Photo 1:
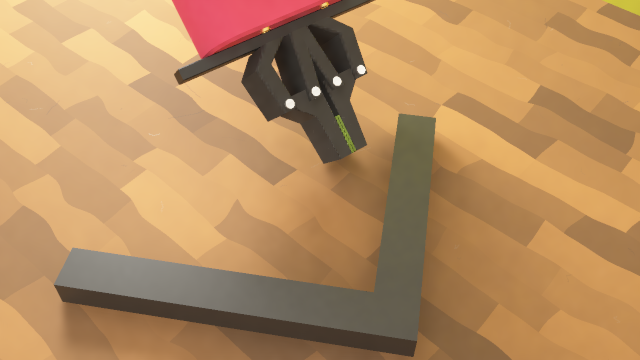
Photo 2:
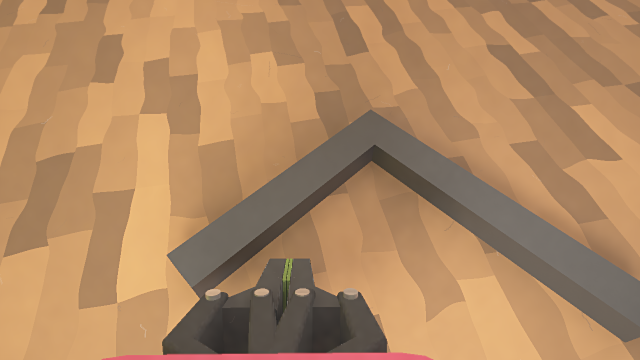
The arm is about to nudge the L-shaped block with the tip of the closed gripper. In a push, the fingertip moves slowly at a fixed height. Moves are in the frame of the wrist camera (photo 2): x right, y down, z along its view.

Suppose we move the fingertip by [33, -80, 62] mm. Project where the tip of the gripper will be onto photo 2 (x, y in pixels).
[354, 116]

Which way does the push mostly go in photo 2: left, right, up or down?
up

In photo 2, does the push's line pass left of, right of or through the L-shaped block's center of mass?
Left of it

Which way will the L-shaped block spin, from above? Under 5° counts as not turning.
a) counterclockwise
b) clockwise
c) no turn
b
